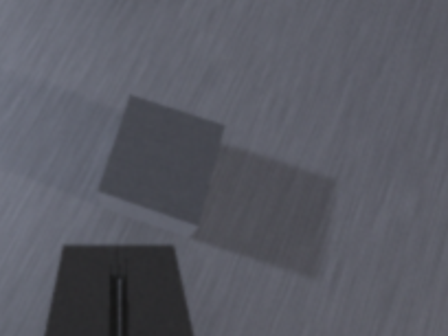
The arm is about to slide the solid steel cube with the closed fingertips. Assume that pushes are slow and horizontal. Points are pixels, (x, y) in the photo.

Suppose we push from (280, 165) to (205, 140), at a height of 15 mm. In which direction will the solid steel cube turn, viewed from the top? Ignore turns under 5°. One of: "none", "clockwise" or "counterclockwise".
counterclockwise
